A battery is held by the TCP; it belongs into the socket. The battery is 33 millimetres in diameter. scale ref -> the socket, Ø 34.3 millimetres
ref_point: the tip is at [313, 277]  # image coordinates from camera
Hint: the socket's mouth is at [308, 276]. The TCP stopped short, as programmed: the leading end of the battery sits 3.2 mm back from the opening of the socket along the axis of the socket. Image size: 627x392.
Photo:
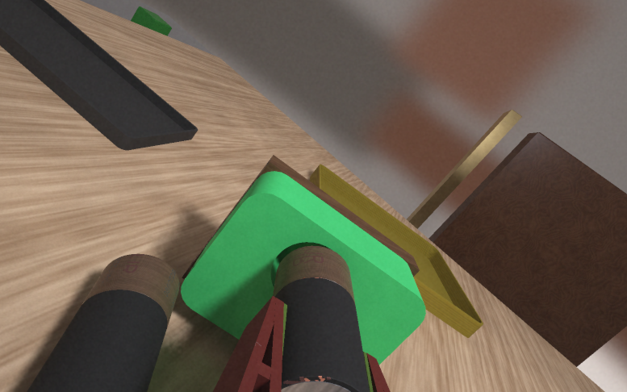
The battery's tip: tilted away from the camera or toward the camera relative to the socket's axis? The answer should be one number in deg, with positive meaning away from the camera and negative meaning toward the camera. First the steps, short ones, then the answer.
Tip at [313, 277]
50 mm back along its center line: [313, 384]
If it were straight, that would be at [307, 377]
The difference has a component of 7.0 px away from the camera
At about 2.64 px/mm, that's 7.0 / 2.64 = 2.7 mm
Its tail end leans asin(2.7 / 50) = 3° that way, so its tip points toward the camera
=> -3
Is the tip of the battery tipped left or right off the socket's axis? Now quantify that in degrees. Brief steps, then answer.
Tip at [313, 277]
50 mm back along its center line: [313, 384]
If it were straight, that would be at [307, 377]
The difference has a component of 6.5 px right
At about 3.29 px/mm, that's 6.5 / 3.29 = 2.0 mm
Its tail end leans asin(2.0 / 50) = 2° that way, so its tip points left
=> 2° left
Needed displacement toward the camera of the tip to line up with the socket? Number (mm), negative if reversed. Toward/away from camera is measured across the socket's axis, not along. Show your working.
Tip at [313, 277], socket at [308, 276]
Gap along the axis ≈ 3.2 mm
Pushed straight in, it lands at [313, 273]
Its miss has a component of 3.3 px toward the camera
Scale that way ≈ 1.94 px/mm
Offset = 3.3 / 1.94 = 1.7 mm
=> -1.7
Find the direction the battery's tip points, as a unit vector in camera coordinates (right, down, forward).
[0.00, -0.30, 0.95]
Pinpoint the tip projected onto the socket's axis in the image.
[308, 280]
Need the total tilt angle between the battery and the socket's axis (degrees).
4
